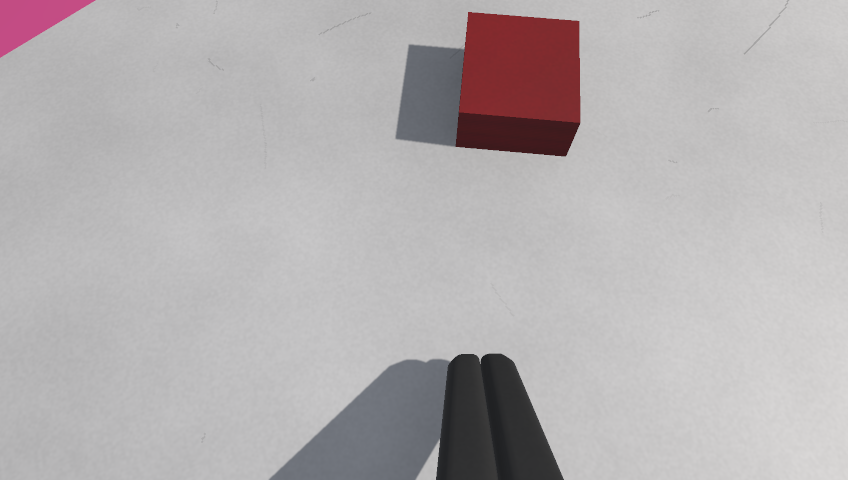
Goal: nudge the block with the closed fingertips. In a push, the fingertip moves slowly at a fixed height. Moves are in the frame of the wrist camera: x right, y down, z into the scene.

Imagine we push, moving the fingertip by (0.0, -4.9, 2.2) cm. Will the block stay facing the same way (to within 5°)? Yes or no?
No

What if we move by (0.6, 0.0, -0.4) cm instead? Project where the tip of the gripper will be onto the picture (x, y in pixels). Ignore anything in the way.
(523, 370)
